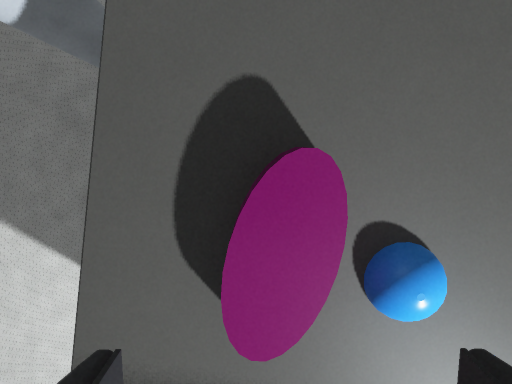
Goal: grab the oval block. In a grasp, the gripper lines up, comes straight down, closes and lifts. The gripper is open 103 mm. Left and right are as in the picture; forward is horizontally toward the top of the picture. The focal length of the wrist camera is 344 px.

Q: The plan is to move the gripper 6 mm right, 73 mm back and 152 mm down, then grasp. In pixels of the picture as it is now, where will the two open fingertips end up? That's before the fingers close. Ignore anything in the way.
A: [211, 328] and [344, 327]

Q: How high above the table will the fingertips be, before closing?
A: 13 mm

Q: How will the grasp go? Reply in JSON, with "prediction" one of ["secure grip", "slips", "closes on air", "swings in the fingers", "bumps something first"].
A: {"prediction": "slips"}

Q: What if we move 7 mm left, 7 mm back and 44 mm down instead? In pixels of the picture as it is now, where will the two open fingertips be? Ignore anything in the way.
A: [147, 318] and [382, 317]

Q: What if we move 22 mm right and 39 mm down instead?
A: [211, 310] and [456, 309]
